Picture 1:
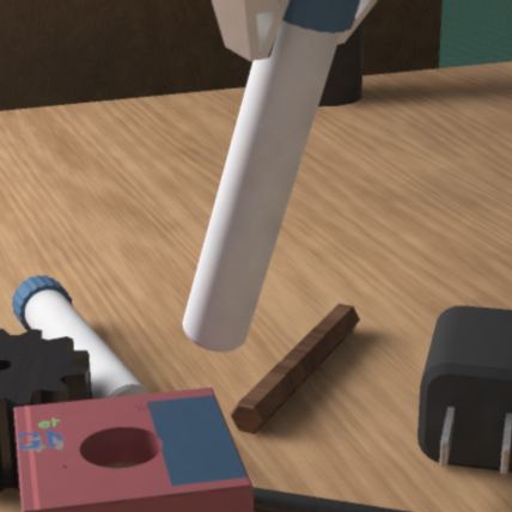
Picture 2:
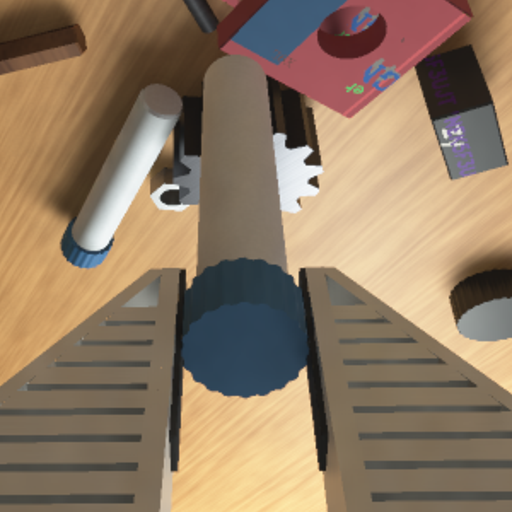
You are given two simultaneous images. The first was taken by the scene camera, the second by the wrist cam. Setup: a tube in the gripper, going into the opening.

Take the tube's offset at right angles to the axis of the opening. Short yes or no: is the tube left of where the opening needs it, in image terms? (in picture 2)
Yes
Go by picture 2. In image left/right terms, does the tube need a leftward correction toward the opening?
No
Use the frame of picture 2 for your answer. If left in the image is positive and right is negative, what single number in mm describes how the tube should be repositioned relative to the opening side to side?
-25.5 mm
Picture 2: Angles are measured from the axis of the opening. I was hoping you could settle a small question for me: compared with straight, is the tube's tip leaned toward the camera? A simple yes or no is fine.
No
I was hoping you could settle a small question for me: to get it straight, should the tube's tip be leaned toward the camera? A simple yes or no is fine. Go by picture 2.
Yes
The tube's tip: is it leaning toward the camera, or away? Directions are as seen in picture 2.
away
